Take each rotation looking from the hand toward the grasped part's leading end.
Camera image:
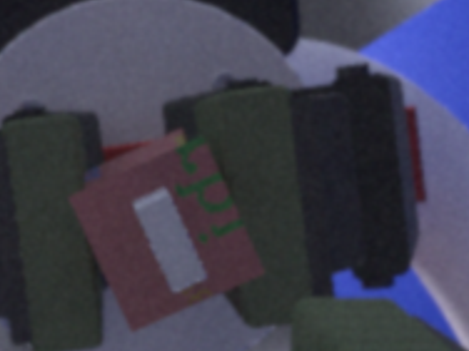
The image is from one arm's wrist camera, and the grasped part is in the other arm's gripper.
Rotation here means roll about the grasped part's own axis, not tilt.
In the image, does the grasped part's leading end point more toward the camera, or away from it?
toward

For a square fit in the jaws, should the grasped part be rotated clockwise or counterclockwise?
counterclockwise
